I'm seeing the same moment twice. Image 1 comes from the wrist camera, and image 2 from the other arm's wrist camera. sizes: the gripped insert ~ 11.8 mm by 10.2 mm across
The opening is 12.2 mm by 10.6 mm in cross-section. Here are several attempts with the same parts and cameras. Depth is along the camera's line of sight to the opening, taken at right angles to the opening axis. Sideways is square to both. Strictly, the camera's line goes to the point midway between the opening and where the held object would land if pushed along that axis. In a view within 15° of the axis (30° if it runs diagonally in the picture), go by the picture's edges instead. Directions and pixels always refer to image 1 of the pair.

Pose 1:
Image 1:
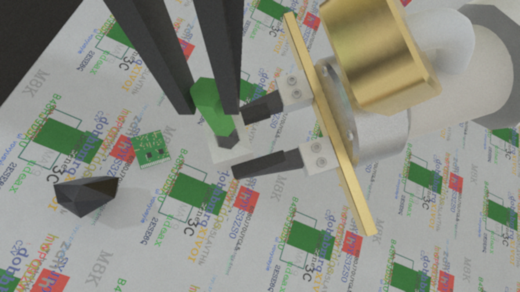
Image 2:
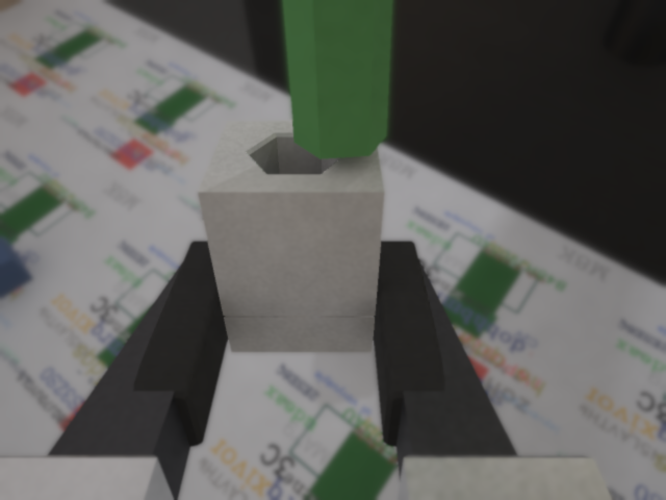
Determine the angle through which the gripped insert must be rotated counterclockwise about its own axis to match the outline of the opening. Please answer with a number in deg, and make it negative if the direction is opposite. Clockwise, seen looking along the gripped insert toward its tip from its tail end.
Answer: -5
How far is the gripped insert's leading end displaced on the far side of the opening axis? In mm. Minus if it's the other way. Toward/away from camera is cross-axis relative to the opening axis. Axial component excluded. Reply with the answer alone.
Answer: +5.7
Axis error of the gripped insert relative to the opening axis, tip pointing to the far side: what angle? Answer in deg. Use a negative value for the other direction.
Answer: +1
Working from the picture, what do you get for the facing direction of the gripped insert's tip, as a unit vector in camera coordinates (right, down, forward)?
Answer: [0.02, 0.19, 0.98]

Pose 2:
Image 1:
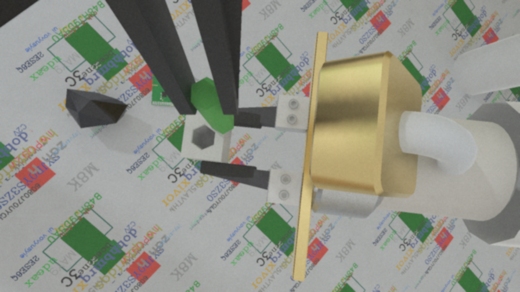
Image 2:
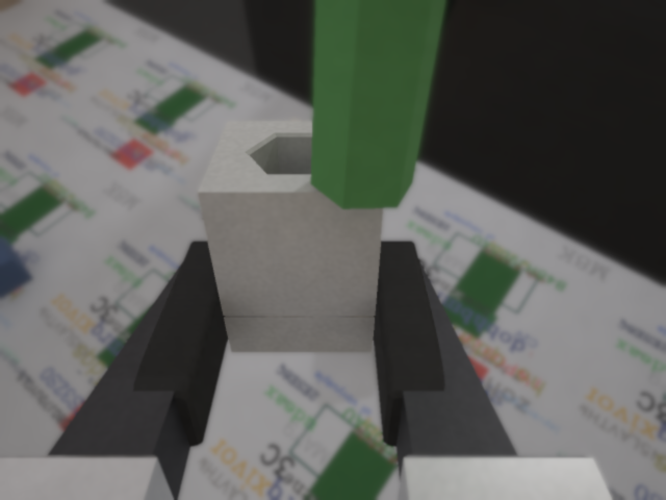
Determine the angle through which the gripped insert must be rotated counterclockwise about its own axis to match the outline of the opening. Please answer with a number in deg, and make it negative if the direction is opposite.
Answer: -7
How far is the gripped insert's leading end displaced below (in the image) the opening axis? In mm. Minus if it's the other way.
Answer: -7.1
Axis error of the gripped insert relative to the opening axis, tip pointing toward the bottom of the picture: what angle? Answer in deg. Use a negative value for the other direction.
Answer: +3
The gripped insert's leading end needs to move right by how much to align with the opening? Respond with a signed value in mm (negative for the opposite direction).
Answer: -9.4
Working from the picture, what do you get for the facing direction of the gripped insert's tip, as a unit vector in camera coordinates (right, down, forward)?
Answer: [0.01, 0.15, 0.99]

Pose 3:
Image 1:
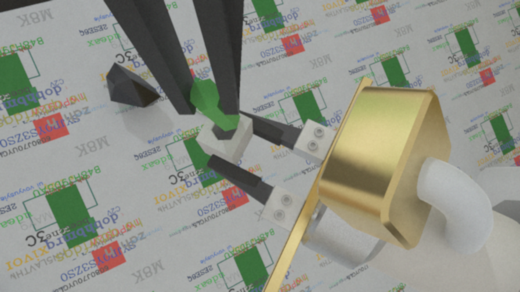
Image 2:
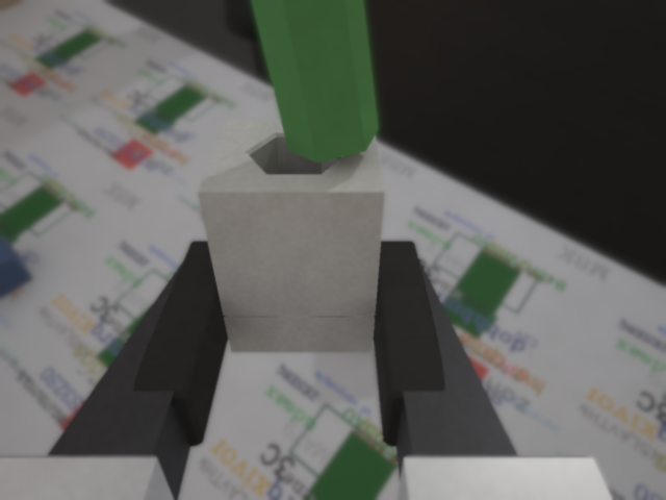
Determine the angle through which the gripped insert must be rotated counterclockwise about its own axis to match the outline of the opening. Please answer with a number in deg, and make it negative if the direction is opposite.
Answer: -11
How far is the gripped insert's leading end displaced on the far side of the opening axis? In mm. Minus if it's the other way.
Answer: +3.5
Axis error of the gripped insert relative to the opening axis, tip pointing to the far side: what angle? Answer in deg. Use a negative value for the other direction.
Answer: +6
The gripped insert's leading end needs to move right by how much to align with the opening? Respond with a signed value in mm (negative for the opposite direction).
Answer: -3.3
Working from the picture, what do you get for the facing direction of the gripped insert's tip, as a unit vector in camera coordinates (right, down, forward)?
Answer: [0.08, 0.11, 0.99]

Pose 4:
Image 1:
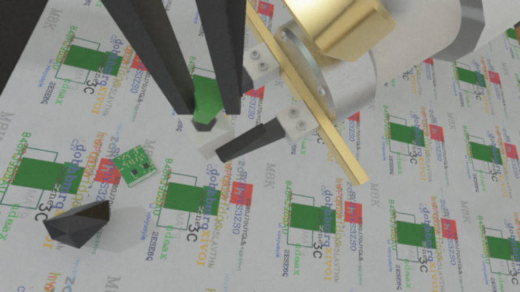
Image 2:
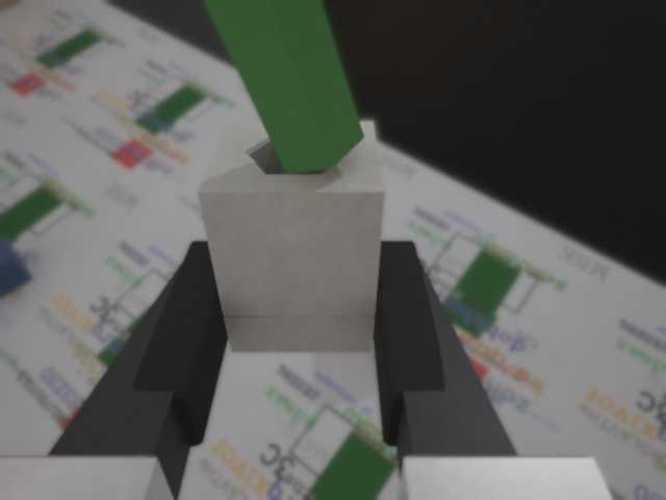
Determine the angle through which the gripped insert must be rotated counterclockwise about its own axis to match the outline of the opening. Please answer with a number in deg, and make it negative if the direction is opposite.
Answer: +13
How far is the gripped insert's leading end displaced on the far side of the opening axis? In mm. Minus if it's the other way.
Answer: +3.0
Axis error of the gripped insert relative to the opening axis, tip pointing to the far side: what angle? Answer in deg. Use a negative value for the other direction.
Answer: +18
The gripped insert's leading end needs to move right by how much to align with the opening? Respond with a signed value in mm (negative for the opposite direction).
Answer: -1.6
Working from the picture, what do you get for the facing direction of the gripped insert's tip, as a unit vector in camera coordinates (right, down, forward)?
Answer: [-0.24, 0.01, 0.97]

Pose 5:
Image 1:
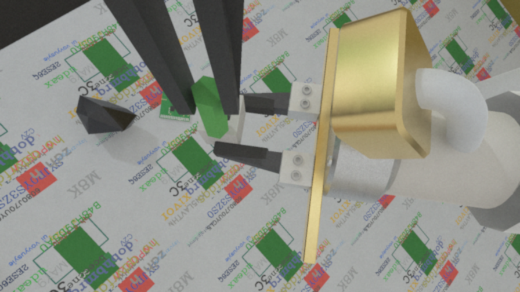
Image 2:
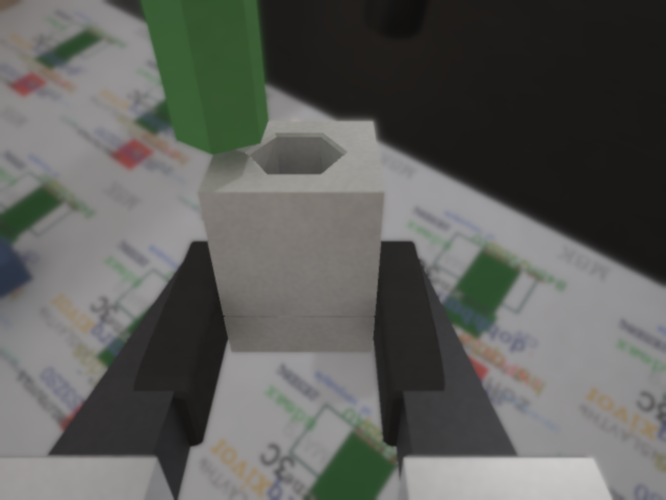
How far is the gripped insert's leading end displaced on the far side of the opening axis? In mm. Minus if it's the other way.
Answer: -7.6
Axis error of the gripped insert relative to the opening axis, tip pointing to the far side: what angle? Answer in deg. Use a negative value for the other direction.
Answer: +2
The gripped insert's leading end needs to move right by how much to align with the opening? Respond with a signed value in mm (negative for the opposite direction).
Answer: +4.4
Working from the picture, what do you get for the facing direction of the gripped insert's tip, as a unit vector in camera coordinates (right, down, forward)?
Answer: [-0.07, 0.22, 0.97]
